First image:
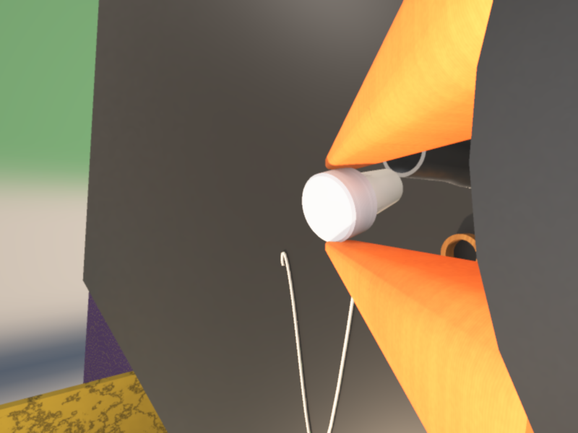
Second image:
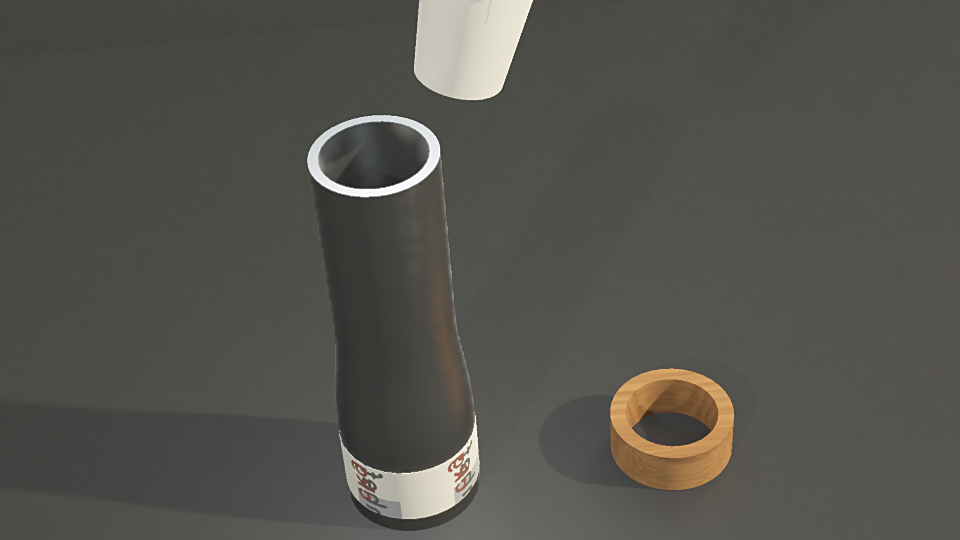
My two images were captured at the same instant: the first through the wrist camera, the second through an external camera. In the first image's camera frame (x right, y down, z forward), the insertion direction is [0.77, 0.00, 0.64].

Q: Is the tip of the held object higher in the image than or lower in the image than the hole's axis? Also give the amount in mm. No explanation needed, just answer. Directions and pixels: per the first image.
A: lower, 16.9 mm
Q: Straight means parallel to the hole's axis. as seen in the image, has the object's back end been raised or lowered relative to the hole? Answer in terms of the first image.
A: it's been lowered.
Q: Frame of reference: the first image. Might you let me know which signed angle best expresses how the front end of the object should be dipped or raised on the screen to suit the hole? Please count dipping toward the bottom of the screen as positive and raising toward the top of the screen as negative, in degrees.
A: +15°
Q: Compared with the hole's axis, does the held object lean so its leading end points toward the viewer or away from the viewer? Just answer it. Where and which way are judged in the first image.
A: away
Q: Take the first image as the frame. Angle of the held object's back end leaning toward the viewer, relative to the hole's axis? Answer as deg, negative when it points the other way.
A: 3
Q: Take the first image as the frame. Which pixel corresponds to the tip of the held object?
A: (387,186)
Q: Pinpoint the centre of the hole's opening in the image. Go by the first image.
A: (402,151)
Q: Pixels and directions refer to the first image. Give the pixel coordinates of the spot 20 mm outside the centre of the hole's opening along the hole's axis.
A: (376,146)
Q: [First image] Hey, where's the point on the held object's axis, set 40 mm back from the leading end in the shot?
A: (327,208)
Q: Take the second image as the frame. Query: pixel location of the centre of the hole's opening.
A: (373,154)
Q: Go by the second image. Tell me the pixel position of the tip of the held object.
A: (458,75)
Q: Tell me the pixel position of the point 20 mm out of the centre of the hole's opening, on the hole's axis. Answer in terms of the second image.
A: (362,63)
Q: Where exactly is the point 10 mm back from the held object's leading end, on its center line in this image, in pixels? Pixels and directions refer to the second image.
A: (468,27)
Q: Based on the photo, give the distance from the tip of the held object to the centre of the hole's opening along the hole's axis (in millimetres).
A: 12.5 mm
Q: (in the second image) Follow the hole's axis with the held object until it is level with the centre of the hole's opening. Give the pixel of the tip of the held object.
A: (462,131)
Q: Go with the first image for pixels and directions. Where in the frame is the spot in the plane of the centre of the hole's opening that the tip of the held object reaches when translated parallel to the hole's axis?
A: (403,187)
